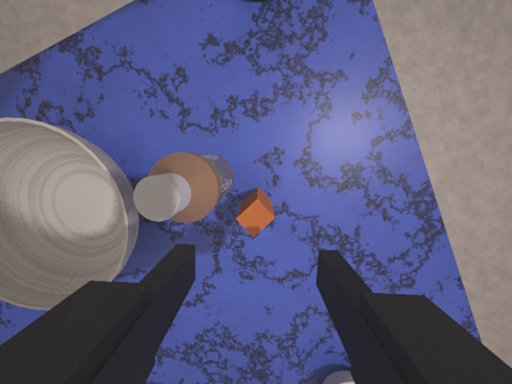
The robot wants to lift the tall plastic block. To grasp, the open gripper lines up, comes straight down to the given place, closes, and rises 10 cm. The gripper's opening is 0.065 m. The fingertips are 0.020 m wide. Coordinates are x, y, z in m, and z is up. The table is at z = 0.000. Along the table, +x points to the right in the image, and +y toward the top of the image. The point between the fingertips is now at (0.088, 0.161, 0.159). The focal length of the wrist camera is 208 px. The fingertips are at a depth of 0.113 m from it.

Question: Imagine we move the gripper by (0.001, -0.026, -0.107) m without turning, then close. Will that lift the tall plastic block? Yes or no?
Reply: No

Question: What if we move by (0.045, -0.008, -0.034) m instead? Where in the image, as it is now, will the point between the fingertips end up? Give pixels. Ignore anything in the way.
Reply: (321, 249)

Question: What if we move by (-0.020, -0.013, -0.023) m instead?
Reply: (225, 263)

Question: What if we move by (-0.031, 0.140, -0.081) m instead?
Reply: (220, 55)

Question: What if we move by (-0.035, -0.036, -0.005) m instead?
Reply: (198, 314)

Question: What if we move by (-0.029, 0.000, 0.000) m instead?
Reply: (202, 262)

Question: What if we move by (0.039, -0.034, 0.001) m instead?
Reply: (326, 321)

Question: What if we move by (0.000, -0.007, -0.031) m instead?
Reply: (257, 249)

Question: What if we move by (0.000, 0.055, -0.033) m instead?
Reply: (257, 160)
